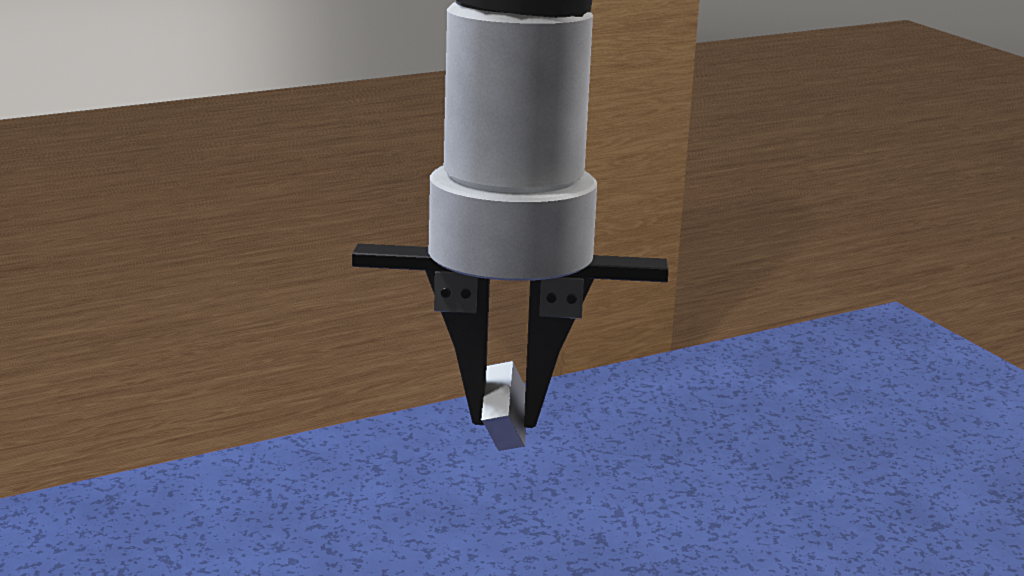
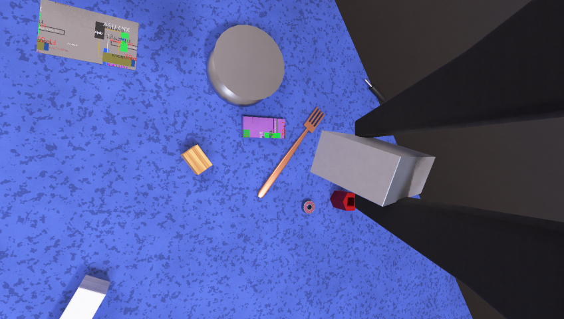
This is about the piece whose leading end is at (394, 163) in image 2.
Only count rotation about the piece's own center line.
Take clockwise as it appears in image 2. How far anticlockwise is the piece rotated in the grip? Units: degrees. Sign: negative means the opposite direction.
-20

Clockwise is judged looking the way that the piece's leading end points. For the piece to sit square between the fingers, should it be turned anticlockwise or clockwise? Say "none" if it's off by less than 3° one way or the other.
Anticlockwise

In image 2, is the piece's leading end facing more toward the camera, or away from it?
Away

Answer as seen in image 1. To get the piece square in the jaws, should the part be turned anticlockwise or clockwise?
Clockwise
